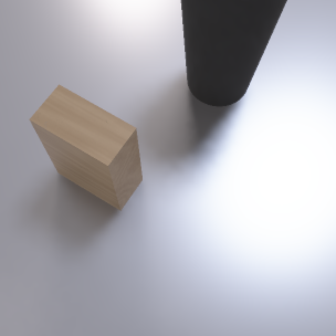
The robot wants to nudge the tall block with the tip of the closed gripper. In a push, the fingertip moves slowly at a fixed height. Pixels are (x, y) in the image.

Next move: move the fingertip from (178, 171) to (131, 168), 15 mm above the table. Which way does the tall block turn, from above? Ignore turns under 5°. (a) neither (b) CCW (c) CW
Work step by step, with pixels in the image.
In the image, it goes mostly left.
The center of mass is at (92, 153). Projected to the push's height, it's at (97, 166).
The push's line passes through the center of mass.
Pushing left, through the center of mass, slides it with almost no turn.
Answer: a
